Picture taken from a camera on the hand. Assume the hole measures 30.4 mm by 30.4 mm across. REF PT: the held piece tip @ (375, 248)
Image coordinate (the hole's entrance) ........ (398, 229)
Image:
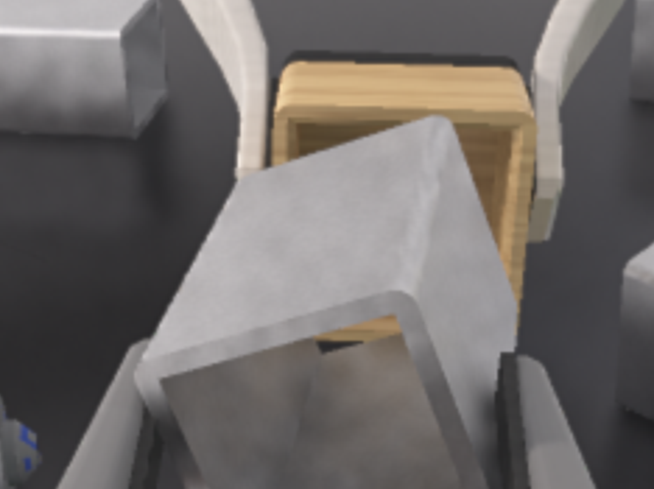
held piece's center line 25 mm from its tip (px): (352, 333)
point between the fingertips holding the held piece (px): (333, 368)
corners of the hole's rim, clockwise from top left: (295, 125), (514, 132), (495, 328), (290, 319)
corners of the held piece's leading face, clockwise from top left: (230, 180), (447, 110), (521, 317), (311, 373)
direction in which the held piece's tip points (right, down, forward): [0.20, -0.43, 0.88]
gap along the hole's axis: 18.5 mm
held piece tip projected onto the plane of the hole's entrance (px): (375, 197)
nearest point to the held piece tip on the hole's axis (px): (401, 282)
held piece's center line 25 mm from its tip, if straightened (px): (377, 333)
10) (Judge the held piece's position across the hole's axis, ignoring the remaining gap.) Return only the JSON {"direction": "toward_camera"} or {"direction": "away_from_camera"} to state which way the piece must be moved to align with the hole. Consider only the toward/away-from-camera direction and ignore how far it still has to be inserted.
{"direction": "away_from_camera"}
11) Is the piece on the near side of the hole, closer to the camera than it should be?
Yes
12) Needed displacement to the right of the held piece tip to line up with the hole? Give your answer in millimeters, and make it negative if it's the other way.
3.1
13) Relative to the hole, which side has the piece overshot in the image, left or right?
Left
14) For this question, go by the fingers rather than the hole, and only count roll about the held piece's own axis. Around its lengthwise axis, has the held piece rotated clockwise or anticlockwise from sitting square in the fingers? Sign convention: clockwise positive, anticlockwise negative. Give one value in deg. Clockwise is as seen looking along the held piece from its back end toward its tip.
-23
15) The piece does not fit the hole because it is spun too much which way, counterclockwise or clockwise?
counterclockwise
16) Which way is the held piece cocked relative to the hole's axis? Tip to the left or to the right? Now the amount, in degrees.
7° right
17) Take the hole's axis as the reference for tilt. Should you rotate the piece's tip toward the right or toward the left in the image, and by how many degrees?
Toward the left, 7°
